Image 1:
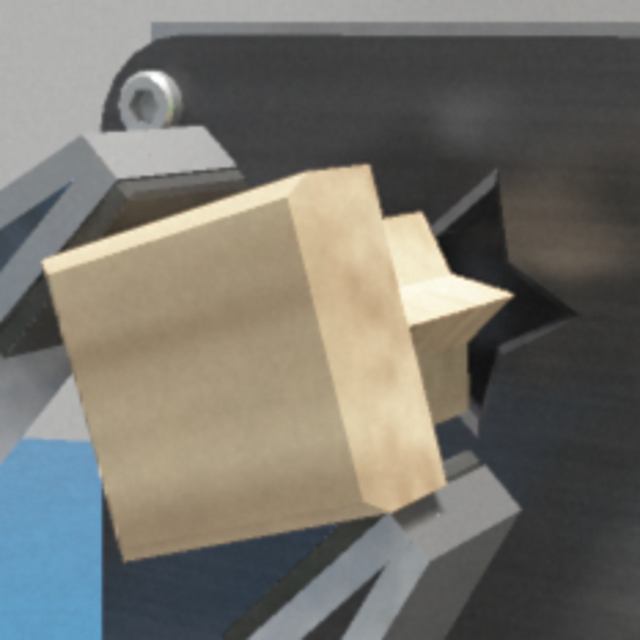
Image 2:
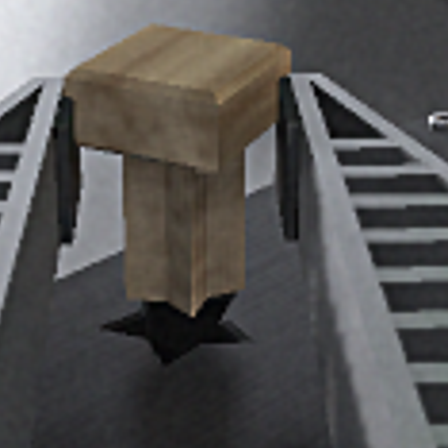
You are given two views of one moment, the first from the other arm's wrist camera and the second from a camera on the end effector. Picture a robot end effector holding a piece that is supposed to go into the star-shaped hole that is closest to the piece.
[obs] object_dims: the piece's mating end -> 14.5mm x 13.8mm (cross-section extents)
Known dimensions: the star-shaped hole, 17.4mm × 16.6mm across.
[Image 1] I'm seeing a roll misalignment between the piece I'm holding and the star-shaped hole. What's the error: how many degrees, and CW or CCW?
19° CCW
